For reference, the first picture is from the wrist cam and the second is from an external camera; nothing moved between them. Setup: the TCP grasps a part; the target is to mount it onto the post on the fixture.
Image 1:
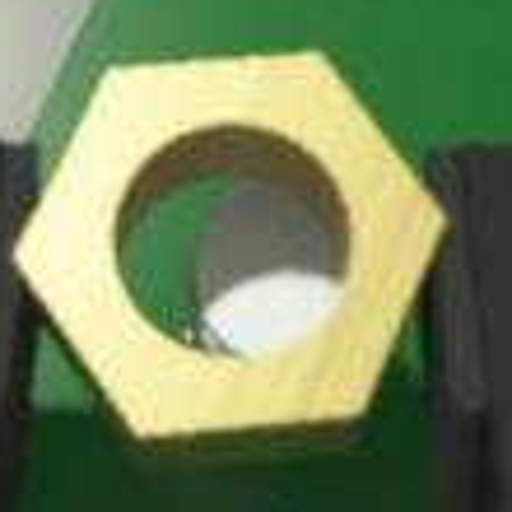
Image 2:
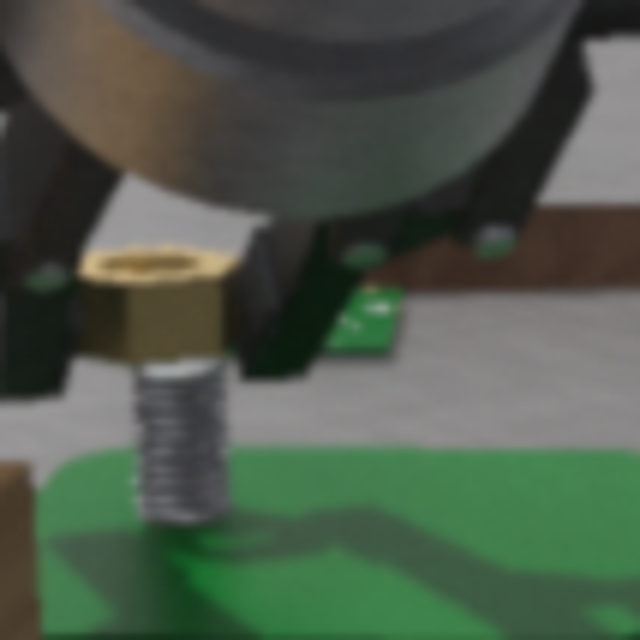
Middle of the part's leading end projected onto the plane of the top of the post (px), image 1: (229, 298)
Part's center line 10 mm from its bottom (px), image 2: (149, 265)
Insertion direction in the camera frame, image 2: [0.02, 0.96, 0.26]
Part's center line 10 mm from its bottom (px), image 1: (231, 238)
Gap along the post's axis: 2 mm
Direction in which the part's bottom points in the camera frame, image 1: [-0.01, 0.41, 0.91]
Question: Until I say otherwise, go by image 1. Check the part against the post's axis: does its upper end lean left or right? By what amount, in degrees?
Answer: 0 degrees
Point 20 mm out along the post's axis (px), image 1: (300, 162)
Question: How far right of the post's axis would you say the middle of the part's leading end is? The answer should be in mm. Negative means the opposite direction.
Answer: -3
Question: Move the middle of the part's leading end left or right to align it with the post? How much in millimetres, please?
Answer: Right, 3 mm
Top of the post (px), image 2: (178, 361)
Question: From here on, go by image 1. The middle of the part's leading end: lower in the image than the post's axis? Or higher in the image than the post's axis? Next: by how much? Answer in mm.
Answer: Lower, 2 mm
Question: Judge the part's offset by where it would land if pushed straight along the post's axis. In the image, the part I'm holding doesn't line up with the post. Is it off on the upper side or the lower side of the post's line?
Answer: lower
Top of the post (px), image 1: (290, 270)
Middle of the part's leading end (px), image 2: (151, 347)
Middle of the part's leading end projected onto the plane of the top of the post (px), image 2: (152, 366)
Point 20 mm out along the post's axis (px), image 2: (171, 196)
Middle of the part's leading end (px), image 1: (229, 288)
